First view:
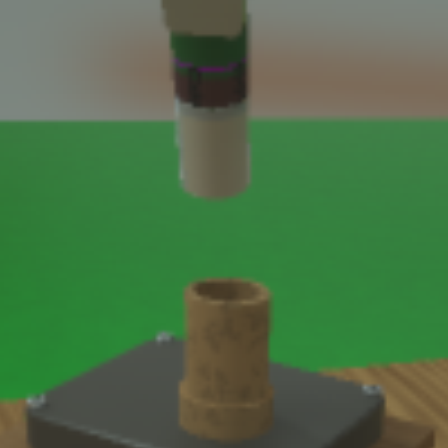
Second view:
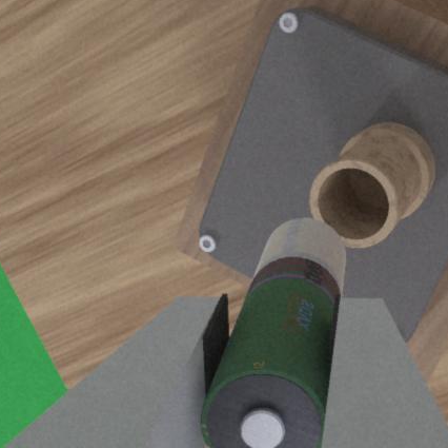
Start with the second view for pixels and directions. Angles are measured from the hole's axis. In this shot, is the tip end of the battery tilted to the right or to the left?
It's tilted to the left.
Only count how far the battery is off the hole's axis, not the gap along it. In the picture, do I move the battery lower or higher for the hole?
Move it higher in the picture.
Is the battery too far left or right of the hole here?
left
